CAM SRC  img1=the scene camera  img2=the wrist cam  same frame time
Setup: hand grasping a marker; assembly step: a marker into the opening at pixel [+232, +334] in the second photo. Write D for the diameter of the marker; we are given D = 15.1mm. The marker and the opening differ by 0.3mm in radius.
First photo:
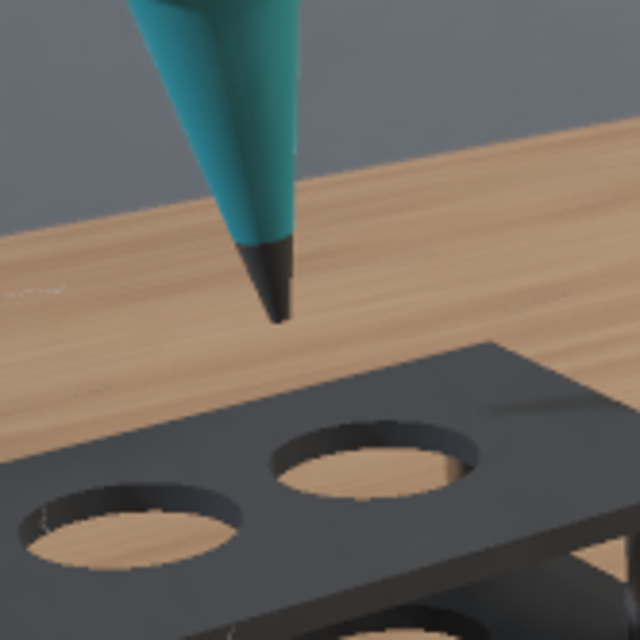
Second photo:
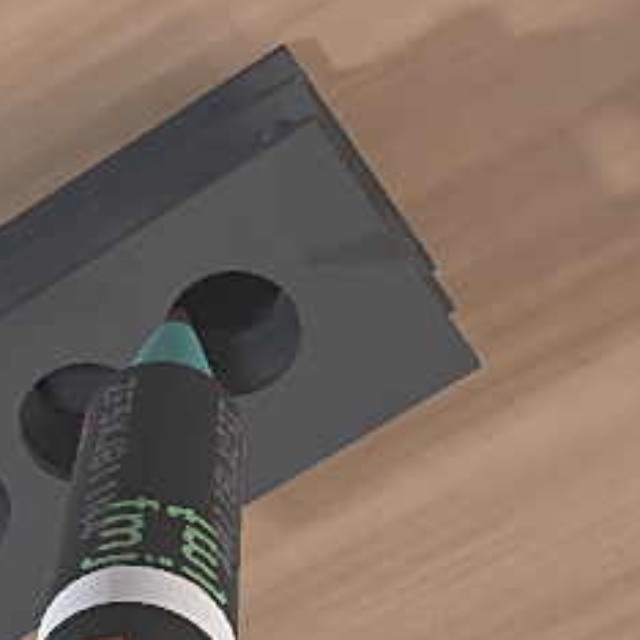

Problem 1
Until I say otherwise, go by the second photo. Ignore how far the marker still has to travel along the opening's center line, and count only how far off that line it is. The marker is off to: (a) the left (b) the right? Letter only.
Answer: a
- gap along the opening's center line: 8.7 mm
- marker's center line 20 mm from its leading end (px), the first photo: [226, 53]
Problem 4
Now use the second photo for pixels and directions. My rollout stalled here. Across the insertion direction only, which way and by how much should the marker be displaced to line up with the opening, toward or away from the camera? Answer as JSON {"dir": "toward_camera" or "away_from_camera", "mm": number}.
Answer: {"dir": "away_from_camera", "mm": 7.4}
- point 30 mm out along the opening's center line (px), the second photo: [256, 468]
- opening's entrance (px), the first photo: [375, 458]
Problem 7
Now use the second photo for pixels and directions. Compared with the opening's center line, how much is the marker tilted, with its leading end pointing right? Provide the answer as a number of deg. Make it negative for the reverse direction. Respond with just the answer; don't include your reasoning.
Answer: 6
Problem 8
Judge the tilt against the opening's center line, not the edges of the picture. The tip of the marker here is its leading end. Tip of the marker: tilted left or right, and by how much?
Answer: Right by 6°
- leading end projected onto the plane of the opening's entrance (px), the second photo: [174, 281]
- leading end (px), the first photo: [280, 319]
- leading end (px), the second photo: [178, 314]
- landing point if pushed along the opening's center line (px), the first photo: [290, 429]
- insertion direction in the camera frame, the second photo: [0.02, -0.30, 0.95]
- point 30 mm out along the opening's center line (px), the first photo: [343, 54]
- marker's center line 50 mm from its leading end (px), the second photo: [146, 575]
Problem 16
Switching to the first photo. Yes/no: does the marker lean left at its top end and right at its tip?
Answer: yes
